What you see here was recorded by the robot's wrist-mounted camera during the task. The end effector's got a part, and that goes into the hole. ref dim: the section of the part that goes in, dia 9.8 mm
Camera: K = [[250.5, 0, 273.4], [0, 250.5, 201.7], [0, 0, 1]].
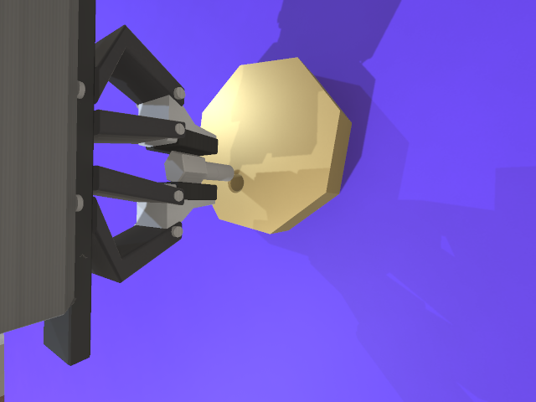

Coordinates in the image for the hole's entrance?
[235, 182]
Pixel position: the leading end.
[228, 173]
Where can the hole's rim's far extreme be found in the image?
[229, 181]
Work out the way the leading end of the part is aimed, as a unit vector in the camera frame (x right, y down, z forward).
[0.53, -0.02, 0.85]
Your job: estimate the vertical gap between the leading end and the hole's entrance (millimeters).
3.1
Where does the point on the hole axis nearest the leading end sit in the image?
[232, 182]
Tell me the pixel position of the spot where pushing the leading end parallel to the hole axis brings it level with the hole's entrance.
[231, 173]
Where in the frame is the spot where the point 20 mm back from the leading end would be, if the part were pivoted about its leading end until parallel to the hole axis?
[203, 169]
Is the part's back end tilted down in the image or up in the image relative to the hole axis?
down
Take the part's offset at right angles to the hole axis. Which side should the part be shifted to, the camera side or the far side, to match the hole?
The camera side, 3.9 mm.
